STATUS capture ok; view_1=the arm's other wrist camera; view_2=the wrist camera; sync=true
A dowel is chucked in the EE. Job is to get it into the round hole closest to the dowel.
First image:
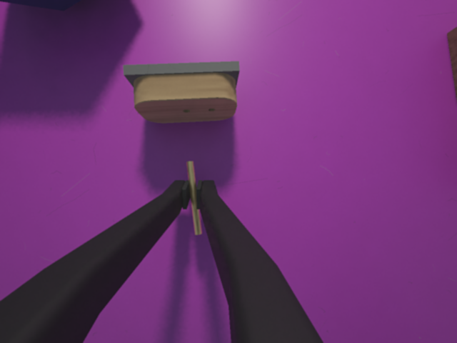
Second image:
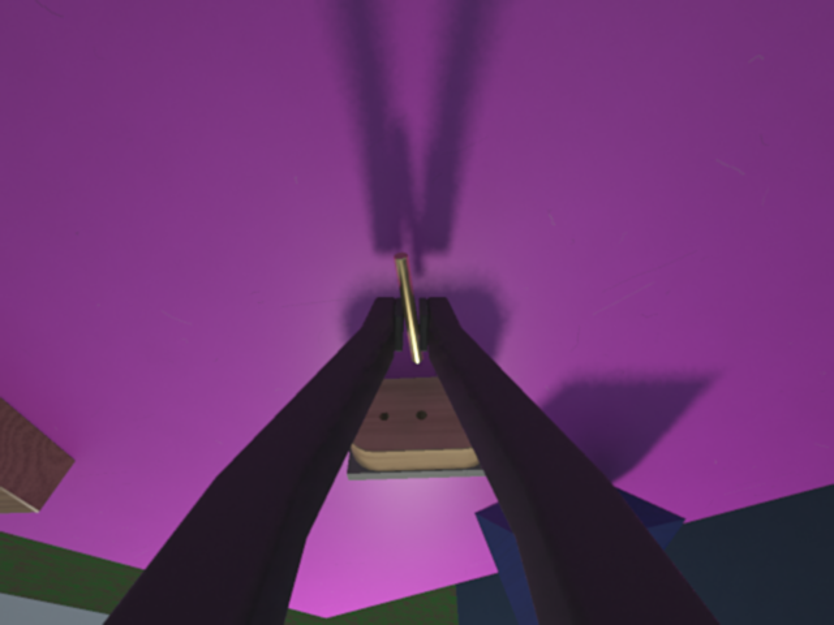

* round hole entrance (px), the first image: (186, 111)
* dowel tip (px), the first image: (189, 161)
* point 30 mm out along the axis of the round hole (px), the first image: (189, 161)
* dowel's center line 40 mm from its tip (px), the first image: (197, 229)
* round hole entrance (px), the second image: (421, 415)
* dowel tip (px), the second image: (417, 358)
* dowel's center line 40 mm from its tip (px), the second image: (402, 264)
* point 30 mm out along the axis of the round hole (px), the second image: (417, 363)
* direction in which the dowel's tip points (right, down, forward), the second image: [0.12, 0.75, 0.65]
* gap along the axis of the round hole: 29.9 mm
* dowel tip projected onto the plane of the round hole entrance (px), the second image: (421, 409)
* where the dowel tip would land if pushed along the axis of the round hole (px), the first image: (186, 112)
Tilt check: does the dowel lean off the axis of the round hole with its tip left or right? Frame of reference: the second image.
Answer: right
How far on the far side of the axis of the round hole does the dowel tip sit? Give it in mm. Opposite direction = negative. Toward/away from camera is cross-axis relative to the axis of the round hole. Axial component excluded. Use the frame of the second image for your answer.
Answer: 2.7
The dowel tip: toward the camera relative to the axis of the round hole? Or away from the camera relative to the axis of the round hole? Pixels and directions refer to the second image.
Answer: away
